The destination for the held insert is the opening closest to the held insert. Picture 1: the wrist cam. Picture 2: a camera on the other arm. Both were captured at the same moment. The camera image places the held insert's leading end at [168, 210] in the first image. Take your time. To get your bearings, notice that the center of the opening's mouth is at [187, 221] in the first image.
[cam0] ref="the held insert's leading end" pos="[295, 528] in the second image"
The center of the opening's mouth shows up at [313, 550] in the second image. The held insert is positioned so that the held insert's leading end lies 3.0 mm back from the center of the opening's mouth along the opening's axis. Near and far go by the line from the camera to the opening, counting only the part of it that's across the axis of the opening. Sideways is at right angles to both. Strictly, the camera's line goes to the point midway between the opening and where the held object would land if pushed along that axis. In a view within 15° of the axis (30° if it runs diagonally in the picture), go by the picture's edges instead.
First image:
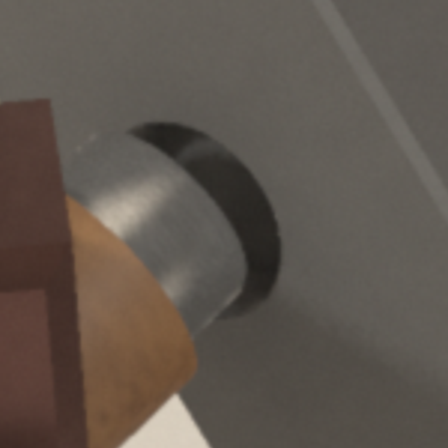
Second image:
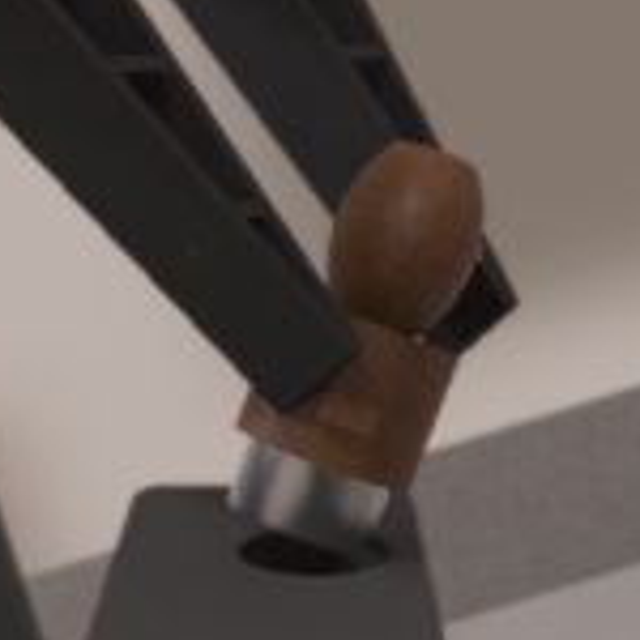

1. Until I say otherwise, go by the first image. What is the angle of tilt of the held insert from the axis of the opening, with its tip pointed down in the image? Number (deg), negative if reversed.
-6
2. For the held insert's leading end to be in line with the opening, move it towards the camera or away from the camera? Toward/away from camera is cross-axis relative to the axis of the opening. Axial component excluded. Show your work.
The first image: tip at [168, 210], opening at [187, 221]
The second image: tip at [295, 528], opening at [313, 550]
Let g be the gap along the axis, d the offset away from the first image's camera, and s the offset downward in the first image
s ≈ -1.5 mm
In the first image it looks 0.7 mm out along the axis: 0.72 g + 0.7 d + 0.01 s = 0.7
In the second image it looks -1.9 mm across the axis (right is positive): 0.99 d - 0.16 s = -1.9
Solving: g = 3.1 mm, d = -2.2 mm
So: Away
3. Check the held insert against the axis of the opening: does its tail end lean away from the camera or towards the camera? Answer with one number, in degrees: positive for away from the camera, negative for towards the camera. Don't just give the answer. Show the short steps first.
If it were straight, the held insert would be seen about 46° from end-on
It's seen about 68° from end-on
Its tail end leans 68 - 46 = 22° away from the camera, so its tip points towards the camera
So: 22
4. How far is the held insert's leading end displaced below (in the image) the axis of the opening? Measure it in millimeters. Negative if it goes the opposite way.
-1.5
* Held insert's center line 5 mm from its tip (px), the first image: [122, 253]
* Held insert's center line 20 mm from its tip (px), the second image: [361, 353]
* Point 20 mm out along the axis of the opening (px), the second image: [314, 369]
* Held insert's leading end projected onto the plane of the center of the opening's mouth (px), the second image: [295, 555]
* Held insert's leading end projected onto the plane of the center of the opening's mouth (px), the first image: [191, 193]
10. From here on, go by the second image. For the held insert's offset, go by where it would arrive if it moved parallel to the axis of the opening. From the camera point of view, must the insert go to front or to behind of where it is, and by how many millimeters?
To behind, 1.8 mm
